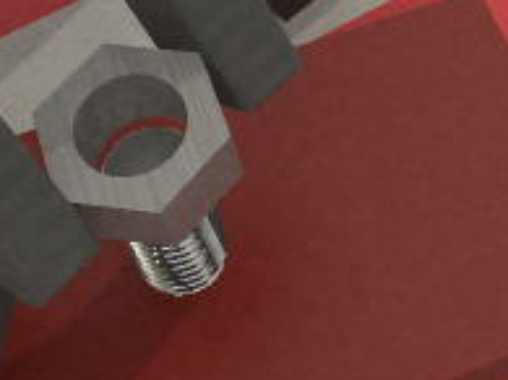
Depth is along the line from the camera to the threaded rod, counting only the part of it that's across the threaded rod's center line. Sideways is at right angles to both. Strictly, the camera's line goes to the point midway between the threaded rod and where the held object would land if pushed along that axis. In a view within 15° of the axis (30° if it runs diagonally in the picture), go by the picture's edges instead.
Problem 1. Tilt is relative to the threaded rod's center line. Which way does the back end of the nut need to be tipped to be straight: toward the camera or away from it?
The back end needs to be tipped away from the camera.
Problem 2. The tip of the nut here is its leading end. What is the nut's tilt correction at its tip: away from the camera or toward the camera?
The tip needs 4° toward the camera.
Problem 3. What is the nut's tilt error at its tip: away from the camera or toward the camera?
The tip is off by 4° away from the camera.
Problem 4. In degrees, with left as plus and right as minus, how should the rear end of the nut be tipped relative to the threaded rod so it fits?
-3°
